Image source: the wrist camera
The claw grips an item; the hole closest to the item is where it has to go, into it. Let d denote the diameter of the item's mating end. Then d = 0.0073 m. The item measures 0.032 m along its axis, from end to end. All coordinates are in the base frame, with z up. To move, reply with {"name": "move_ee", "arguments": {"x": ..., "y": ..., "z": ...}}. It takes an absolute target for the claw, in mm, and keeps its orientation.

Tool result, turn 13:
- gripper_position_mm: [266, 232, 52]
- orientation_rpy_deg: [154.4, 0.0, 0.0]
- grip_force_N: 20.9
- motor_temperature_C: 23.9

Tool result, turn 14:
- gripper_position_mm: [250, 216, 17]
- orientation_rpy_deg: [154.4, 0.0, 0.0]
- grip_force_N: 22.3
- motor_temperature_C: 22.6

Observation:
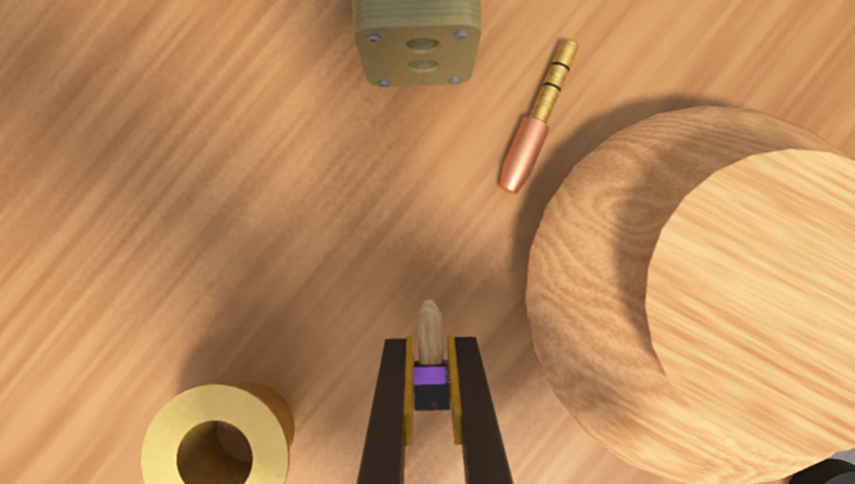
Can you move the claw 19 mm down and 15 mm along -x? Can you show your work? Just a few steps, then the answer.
Now at [250, 216, 17]
Move by [-15, 0, -19]
x: 250 - 15 = 235
y: 216 + 0 = 216
z: 17 - 19 = -2
Answer: {"name": "move_ee", "arguments": {"x": 235, "y": 216, "z": -2}}

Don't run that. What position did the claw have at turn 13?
[266, 232, 52]
